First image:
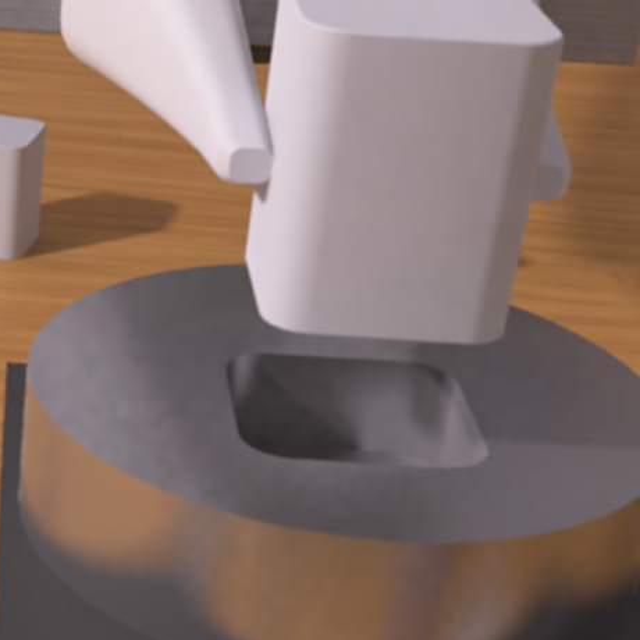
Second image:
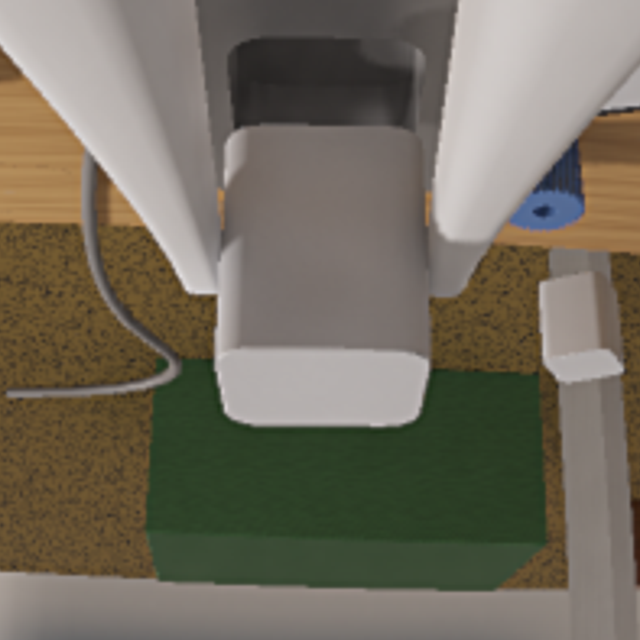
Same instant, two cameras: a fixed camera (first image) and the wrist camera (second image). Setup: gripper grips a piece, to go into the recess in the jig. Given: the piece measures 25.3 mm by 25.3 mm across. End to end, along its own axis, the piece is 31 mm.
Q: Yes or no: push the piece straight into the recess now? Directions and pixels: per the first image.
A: Yes. It's lined up and straight, so slide it straight in.
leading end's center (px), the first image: (369, 293)
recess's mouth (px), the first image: (351, 407)
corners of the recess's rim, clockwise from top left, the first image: (221, 350), (449, 363), (497, 470), (242, 456)
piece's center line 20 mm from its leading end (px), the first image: (399, 112)
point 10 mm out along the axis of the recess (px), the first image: (365, 324)
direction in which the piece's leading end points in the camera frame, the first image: [-0.05, 0.87, 0.48]
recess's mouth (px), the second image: (325, 96)
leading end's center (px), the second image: (324, 177)
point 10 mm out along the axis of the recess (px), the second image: (325, 155)
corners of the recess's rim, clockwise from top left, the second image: (224, 37), (429, 40), (414, 150), (236, 148)
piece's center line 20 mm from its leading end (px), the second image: (323, 310)
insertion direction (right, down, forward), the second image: [0.02, -0.94, 0.35]
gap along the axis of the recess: 13.6 mm
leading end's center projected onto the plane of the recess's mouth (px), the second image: (325, 96)
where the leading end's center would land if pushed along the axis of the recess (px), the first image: (350, 406)
